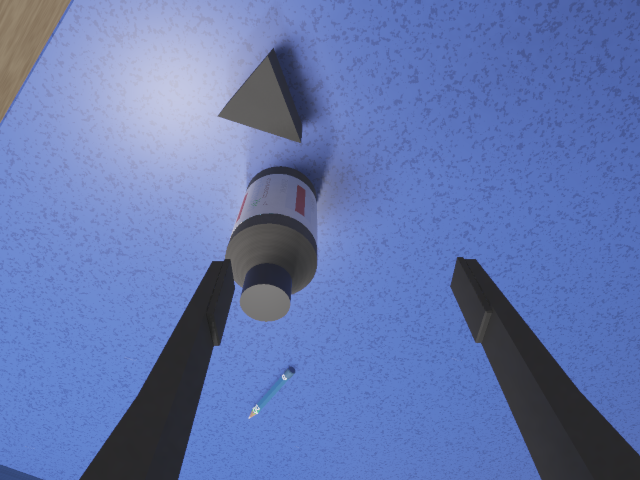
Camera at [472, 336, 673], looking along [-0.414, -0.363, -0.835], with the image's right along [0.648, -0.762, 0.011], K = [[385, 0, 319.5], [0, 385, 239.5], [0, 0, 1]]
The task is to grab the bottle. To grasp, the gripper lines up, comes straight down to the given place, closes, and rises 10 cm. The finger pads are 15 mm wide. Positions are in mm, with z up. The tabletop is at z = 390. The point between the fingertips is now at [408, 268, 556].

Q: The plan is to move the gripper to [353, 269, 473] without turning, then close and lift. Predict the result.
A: It's held firmly, and lifts cleanly.

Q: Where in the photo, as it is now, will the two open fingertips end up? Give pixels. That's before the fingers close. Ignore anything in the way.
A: [207, 243] and [343, 242]

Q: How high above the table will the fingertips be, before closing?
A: 83 mm
